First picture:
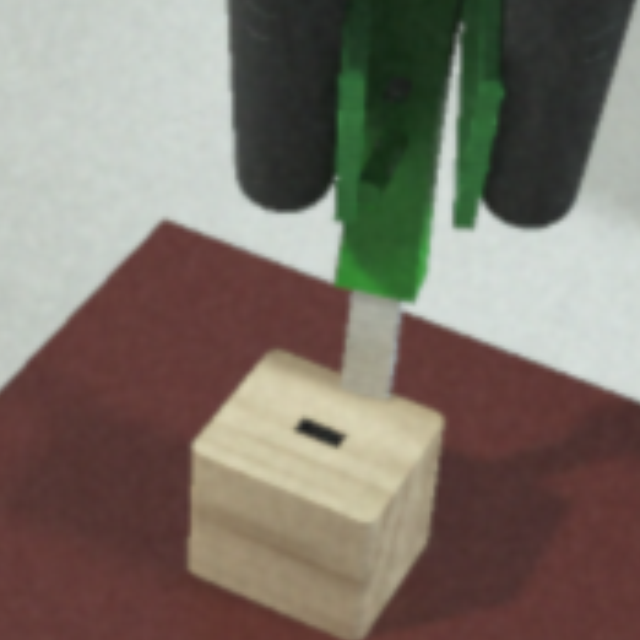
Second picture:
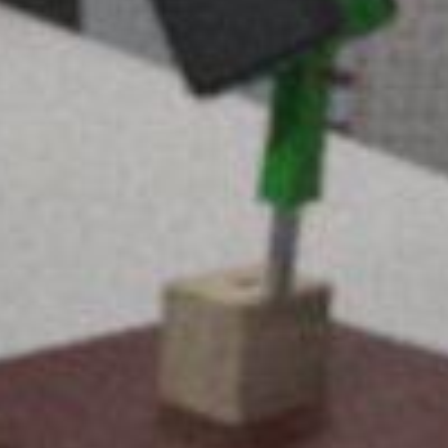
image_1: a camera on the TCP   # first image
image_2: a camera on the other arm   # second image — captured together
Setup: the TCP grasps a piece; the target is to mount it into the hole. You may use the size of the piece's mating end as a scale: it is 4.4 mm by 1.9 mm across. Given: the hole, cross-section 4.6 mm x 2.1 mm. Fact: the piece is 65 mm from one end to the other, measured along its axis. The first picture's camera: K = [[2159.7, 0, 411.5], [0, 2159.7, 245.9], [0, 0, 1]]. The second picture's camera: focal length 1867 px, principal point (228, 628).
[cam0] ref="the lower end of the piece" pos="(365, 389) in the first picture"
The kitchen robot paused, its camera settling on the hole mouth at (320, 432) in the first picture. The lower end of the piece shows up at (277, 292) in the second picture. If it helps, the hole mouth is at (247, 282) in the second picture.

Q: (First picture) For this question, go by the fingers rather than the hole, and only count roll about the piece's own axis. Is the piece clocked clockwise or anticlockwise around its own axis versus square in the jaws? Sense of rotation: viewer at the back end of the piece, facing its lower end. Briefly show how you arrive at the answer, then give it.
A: Across its lower end, its midline runs from (342, 383) to (388, 395)
Square in the fingers, that would run from (341, 387) to (389, 391)
So it's rolled about 13° clockwise
So: clockwise
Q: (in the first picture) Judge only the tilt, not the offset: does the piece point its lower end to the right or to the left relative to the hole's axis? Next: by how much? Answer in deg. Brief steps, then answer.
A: Lower end at (365, 389)
30 mm back along its center line: (403, 107)
If it were straight, that would be at (392, 127)
The difference has a component of 9.5 px to the right
At about 11.96 px/mm, that's 9.5 / 11.96 = 0.8 mm
Its back end leans asin(0.8 / 30) = 2° that way, so its lower end points to the left
So: left, 2°
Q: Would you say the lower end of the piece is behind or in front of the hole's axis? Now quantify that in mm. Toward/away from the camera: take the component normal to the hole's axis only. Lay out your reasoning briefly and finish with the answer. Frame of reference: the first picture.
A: The first picture: lower end at (365, 389), hole at (320, 432)
The second picture: lower end at (277, 292), hole at (247, 282)
Let g be the gap along the axis, d the offset away from the first picture's camera, and s the offset to the right in the first picture
s ≈ 3.7 mm
In the first picture it looks 4.3 mm out along the axis: 0.71 g + 0.7 d - 0.01 s = 4.3
In the second picture it looks -1.2 mm out along the axis: 0.97 g - 0.1 d - 0.23 s = -1.2
Solving: g = 0.3 mm, d = 5.9 mm
So: behind, 5.9 mm
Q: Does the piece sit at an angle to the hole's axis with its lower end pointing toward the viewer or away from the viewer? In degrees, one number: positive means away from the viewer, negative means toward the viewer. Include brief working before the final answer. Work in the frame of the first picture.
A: If it were straight, the piece would be seen about 47° from end-on
It's seen about 53° from end-on
Its back end leans 53 - 47 = 6° away from the viewer, so its lower end points toward the viewer
So: -6
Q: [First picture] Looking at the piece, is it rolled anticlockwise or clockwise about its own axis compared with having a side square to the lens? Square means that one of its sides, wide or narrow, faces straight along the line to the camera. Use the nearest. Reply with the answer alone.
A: clockwise
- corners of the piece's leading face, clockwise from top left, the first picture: (345, 378), (390, 389), (385, 400), (339, 389)
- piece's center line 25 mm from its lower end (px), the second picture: (301, 99)
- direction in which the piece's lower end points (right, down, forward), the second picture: [-0.10, 0.87, 0.48]
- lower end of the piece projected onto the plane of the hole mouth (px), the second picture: (277, 294)
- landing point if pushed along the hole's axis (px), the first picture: (365, 391)
